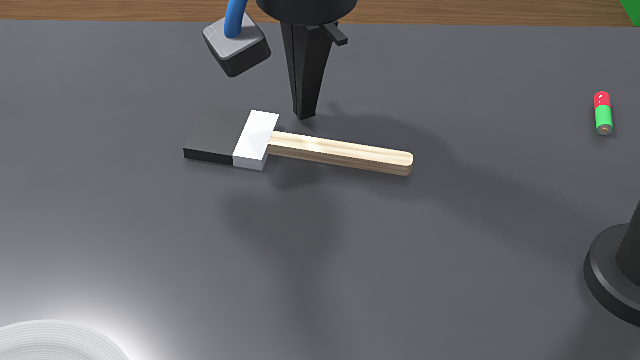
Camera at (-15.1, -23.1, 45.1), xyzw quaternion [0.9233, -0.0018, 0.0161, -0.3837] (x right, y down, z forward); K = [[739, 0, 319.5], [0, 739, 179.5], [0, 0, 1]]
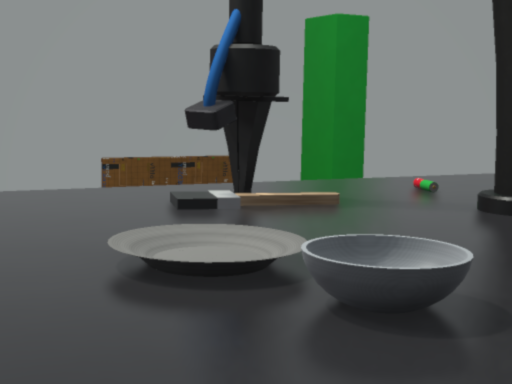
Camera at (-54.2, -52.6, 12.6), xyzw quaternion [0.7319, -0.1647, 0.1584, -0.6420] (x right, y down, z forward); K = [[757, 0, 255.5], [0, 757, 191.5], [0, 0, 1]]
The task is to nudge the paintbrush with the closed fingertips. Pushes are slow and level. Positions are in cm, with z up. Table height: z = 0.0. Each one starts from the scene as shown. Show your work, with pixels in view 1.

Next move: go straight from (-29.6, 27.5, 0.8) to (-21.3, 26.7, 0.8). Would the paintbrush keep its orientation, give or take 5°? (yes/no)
Center of mass: (271, 142)
Path: (136, 130) to (228, 137)
The line of the push goes through the center of mass.
That leaves almost no lever to turn it.
Answer: yes

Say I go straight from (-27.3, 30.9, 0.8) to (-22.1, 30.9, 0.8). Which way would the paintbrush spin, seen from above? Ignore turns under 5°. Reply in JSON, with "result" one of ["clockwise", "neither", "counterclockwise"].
Center of mass: (271, 142)
Path: (166, 106) to (223, 107)
Looking along the push, its line passes 4.5 cm left of the center of mass.
Pushing on the left turns it clockwise.
Answer: {"result": "clockwise"}

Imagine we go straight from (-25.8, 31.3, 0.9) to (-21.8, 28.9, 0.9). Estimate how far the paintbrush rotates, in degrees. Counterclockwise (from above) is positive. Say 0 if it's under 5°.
Center of mass: (271, 142)
Path: (183, 104) to (224, 121)
Looking along the push, its line passes 0.1 cm right of the center of mass.
That leaves almost no lever to turn it.
Answer: 0

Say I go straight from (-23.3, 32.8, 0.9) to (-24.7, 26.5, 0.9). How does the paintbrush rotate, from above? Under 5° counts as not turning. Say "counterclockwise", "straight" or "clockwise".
Center of mass: (271, 142)
Path: (211, 94) to (189, 137)
Looking along the push, its line passes 7.2 cm right of the center of mass.
Pushing on the right turns it counterclockwise.
Answer: counterclockwise
